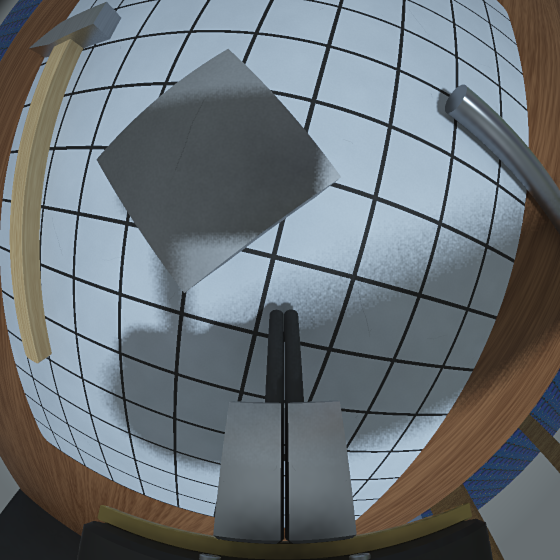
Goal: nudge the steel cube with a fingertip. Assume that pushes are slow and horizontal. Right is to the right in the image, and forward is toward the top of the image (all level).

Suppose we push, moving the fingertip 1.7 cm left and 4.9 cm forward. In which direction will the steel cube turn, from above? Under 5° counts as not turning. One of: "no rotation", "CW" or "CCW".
no rotation

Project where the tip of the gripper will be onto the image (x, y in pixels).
[246, 217]

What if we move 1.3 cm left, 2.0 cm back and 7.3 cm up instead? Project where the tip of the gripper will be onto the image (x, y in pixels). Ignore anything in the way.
[236, 474]
